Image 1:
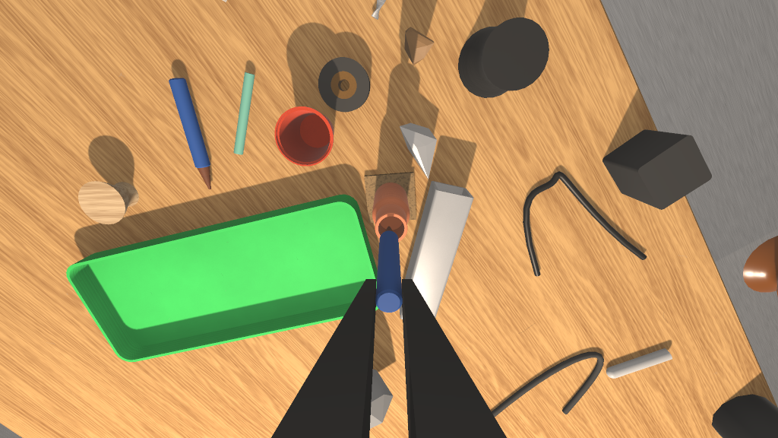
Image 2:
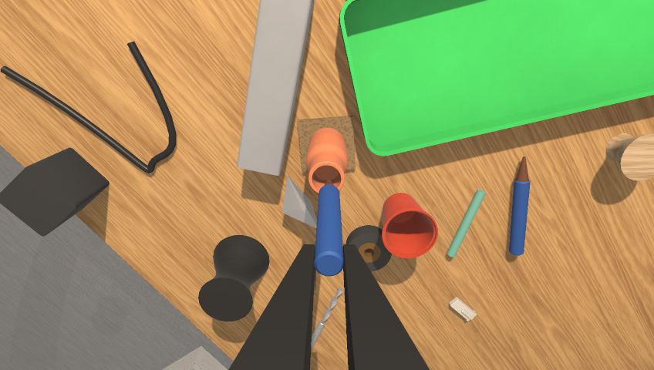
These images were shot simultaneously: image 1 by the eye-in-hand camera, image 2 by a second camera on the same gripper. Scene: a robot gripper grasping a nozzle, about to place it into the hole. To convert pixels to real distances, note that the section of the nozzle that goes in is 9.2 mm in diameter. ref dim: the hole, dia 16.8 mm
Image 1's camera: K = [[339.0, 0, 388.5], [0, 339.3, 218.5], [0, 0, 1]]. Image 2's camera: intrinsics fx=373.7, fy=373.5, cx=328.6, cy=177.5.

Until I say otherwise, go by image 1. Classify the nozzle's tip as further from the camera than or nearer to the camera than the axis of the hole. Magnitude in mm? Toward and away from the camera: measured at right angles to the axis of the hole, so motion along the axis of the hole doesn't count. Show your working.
Image 1: tip at (389, 227), hole at (391, 228)
Image 2: tip at (329, 180), hole at (326, 178)
Let g be the gap along the axis, d the offset away from image 1's camera, and s the offset to the right in image 1
s ≈ -1.5 mm
In image 1 it looks -0.8 mm out along the axis: 0.37 g + 0.93 d + 0.01 s = -0.8
In image 2 it looks 0.8 mm out along the axis: 0.37 g - 0.93 d + 0.03 s = 0.8
Solving: g = 0.1 mm, d = -0.9 mm
So: nearer, 0.9 mm
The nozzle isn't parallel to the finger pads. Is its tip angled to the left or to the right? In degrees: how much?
0 degrees
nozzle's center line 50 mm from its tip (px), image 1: (389, 263)
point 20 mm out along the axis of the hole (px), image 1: (391, 241)
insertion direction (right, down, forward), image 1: [0.00, -0.34, 0.94]
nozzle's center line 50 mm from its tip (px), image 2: (329, 221)
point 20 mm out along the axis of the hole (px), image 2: (326, 192)
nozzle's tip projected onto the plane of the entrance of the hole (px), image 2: (329, 180)
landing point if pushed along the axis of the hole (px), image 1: (389, 227)
